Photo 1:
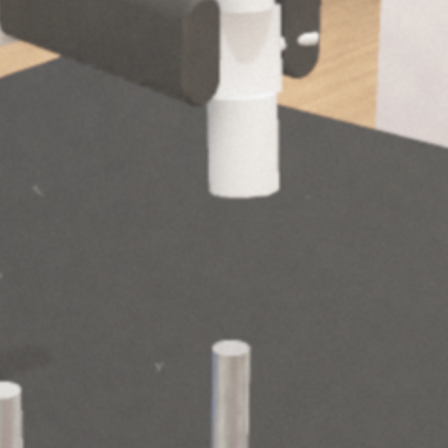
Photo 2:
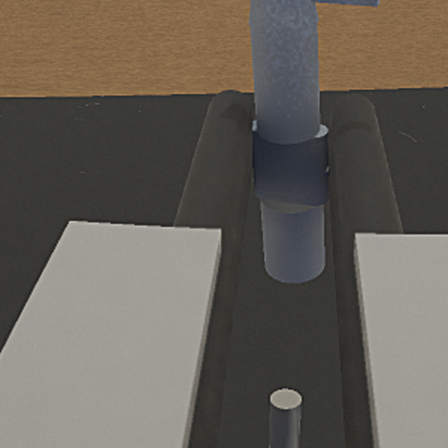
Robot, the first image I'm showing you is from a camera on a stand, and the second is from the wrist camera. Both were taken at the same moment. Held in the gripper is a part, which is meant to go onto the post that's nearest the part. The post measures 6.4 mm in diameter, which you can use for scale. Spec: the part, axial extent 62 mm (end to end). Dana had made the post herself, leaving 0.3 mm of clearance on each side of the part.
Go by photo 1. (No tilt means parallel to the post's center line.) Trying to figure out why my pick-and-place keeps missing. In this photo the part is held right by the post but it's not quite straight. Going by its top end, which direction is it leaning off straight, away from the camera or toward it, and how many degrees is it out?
Away from the camera, 8°
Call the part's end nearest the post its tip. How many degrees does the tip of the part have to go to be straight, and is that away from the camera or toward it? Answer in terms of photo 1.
8°, away from the camera
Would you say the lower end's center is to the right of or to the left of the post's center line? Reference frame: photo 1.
right
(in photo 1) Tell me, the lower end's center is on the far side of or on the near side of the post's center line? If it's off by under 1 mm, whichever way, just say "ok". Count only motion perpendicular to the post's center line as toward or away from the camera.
near side
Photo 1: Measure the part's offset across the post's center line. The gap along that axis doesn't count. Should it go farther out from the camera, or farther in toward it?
Farther out from the camera, 3.4 mm.
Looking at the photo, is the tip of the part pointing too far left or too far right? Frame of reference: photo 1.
It's pointing too far right.
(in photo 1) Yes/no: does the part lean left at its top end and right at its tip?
yes
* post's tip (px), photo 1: (231, 348)
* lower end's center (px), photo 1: (243, 190)
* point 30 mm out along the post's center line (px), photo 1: (233, 187)
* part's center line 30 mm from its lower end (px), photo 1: (239, 10)
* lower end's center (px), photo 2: (294, 265)
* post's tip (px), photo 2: (285, 398)
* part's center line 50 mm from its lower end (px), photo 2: (283, 22)
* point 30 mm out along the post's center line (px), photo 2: (290, 278)
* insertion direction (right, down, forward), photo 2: [-0.03, 0.96, 0.27]
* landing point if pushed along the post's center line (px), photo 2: (290, 387)
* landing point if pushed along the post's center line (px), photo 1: (241, 356)
